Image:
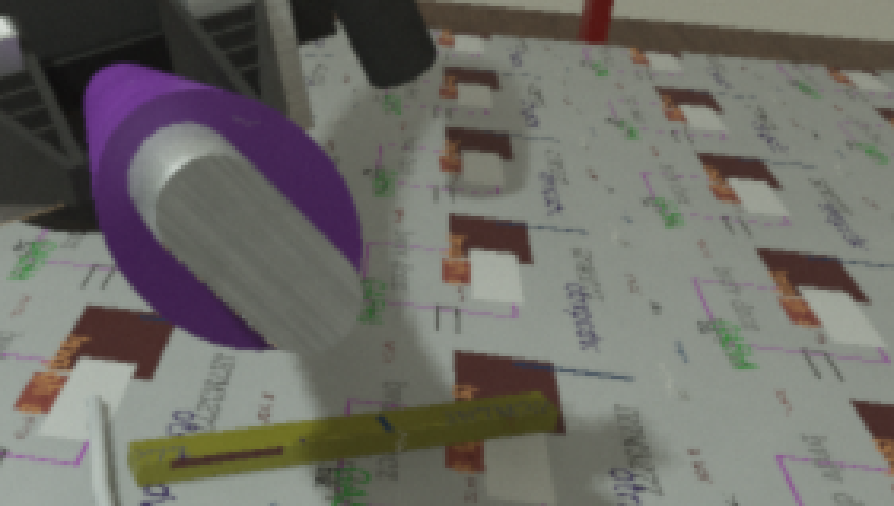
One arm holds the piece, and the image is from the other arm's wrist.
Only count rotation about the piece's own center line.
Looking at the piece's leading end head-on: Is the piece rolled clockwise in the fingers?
no
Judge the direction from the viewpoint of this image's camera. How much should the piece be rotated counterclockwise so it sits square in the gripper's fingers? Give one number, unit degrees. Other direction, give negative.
-30
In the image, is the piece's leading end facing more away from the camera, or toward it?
toward
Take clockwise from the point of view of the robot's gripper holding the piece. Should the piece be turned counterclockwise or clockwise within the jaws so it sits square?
counterclockwise
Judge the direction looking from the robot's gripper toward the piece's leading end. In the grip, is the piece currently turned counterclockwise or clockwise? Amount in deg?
clockwise, 30 degrees
